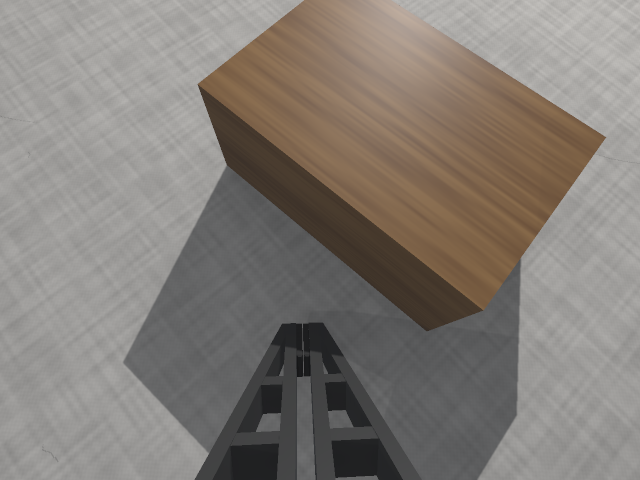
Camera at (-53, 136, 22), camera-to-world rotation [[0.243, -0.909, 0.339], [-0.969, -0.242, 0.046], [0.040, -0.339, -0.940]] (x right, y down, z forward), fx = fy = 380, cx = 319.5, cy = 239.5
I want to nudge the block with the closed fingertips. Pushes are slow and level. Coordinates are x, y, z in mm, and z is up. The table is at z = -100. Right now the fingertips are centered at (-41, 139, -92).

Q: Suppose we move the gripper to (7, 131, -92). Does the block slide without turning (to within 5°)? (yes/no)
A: yes
